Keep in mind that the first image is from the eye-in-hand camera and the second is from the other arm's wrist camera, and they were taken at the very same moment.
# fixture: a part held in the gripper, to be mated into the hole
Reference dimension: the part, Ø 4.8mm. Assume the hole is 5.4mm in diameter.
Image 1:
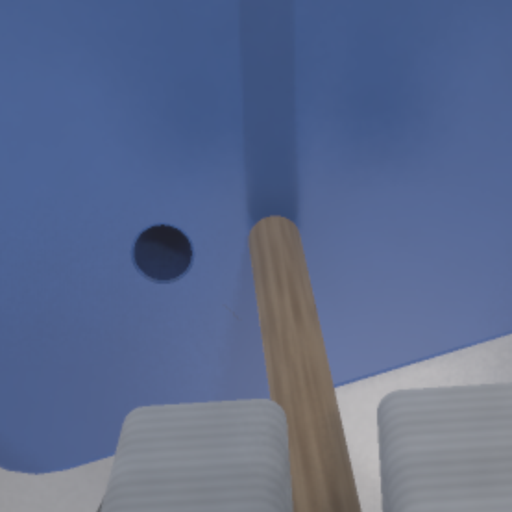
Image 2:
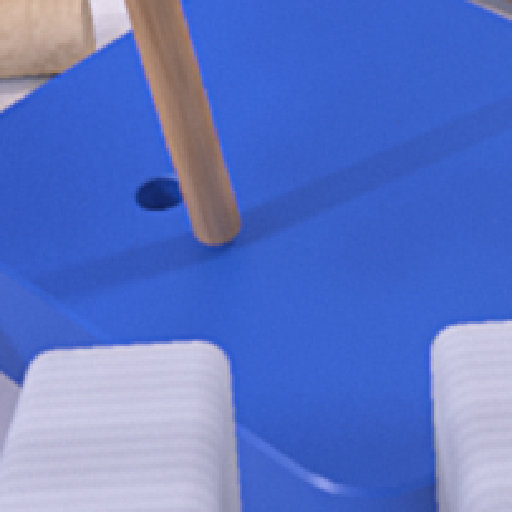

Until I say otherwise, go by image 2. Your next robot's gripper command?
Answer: Swing the part's rear end 4.7 deg to the right and 6.6 deg away from the viewer, pivoting on its tip. Move the part 5.2 mm to the left and 9.3 mm away from the viewer. Then push it straight in.
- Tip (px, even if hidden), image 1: x=274, y=237
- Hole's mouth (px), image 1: x=162, y=253
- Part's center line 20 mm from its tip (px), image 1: x=292, y=339
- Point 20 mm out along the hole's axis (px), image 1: x=142, y=330
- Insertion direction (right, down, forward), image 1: [-0.02, -0.26, 0.96]
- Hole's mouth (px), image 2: x=160, y=192
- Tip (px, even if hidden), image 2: x=218, y=229
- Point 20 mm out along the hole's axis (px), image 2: x=131, y=39
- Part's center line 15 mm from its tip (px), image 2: x=188, y=127
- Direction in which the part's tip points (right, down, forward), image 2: [0.15, 0.71, 0.69]
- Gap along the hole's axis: 1.5 mm
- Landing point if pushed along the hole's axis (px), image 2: x=220, y=240
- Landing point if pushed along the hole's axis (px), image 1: x=274, y=233
